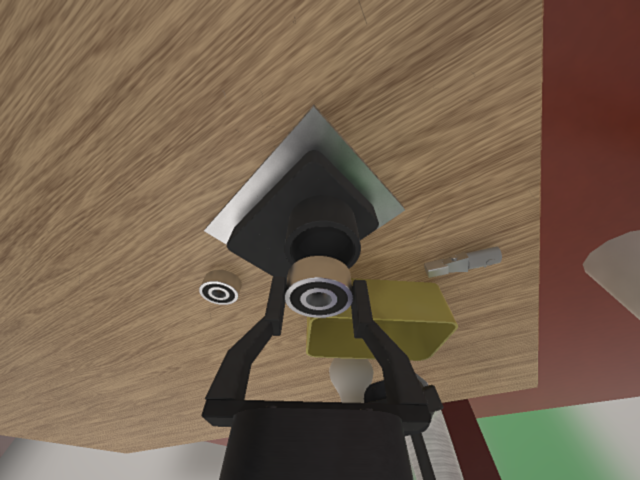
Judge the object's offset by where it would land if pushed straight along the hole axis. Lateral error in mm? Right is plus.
-2.5 mm
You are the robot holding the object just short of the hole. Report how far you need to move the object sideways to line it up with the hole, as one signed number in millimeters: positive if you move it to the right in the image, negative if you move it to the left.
+2.5 mm
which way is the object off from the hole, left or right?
left
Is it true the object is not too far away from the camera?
No
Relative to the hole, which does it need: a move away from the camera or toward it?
toward
